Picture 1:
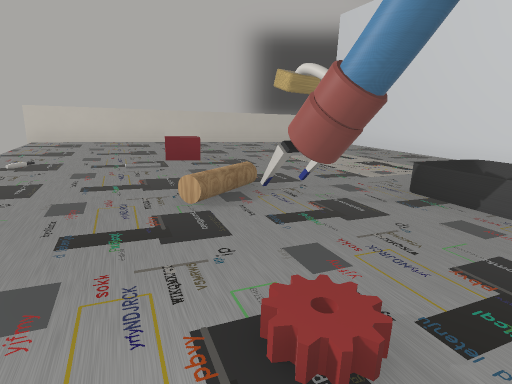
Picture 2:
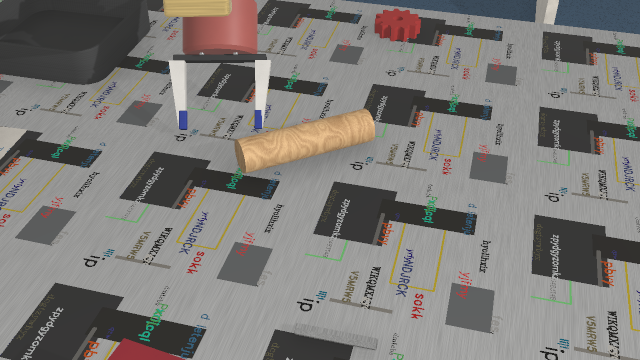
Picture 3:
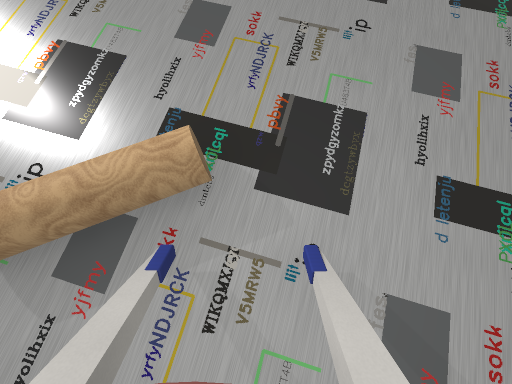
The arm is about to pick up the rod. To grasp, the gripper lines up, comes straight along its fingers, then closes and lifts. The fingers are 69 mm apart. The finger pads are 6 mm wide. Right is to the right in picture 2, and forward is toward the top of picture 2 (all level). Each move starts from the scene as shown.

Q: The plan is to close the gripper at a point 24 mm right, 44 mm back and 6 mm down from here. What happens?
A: A finger hits the rod on the way in.

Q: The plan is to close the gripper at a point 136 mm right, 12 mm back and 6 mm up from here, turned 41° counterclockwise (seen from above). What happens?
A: A finger hits the rod on the way in.

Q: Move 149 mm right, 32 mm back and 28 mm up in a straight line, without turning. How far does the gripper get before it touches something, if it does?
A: About 45 mm
